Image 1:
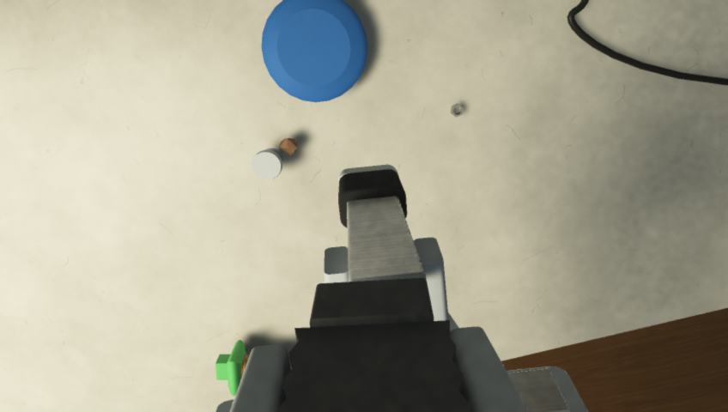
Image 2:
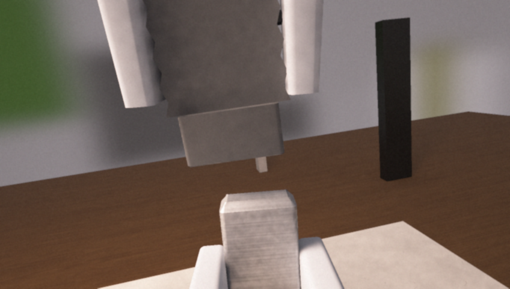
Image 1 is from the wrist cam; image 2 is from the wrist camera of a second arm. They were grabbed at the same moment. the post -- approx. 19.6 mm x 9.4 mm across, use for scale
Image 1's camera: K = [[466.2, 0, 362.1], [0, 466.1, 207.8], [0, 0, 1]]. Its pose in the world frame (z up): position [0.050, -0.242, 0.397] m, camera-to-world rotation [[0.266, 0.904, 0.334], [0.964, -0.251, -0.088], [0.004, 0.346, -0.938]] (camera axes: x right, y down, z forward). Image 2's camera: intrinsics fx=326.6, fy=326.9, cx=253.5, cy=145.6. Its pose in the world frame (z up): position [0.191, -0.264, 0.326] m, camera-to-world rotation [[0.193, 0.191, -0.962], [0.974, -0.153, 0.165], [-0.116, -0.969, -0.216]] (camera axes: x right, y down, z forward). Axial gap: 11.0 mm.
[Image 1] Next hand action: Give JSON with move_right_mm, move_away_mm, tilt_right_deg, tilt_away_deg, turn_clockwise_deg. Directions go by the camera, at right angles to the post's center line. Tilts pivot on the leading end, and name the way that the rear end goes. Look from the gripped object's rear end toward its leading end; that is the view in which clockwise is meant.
{"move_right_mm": 4.1, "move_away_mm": 4.5, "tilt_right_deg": 4, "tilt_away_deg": -4, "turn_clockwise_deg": -1}
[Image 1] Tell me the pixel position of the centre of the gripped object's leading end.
(373, 306)
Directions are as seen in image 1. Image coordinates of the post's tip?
(389, 295)
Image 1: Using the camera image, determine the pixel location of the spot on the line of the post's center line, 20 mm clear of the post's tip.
(398, 344)
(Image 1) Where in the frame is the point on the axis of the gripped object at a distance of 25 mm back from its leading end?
(373, 391)
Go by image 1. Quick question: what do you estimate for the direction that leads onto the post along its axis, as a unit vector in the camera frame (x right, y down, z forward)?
[-0.04, -0.34, 0.94]
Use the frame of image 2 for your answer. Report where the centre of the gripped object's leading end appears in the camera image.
(237, 152)
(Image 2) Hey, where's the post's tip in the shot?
(257, 195)
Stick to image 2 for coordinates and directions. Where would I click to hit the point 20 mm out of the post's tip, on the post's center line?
(250, 119)
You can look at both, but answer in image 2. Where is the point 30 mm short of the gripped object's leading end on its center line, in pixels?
(217, 35)
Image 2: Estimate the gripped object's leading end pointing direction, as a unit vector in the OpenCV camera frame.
[0.14, 0.95, 0.28]
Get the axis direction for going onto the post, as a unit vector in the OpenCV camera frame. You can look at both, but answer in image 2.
[0.08, 0.97, 0.21]
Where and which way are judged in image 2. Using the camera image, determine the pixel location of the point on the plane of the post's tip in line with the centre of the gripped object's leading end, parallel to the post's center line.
(240, 191)
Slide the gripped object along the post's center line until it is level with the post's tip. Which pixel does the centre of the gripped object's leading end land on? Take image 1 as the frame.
(370, 282)
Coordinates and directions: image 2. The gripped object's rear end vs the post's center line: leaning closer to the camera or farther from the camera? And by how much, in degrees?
closer, 3.9 deg
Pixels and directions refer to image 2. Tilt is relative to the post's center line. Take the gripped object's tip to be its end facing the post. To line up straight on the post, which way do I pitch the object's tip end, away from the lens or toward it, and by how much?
Toward the lens, 3.9°
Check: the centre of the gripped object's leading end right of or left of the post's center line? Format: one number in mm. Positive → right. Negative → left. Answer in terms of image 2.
-4.2
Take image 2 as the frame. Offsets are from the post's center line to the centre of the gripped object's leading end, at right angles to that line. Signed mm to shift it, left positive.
-4.2 mm
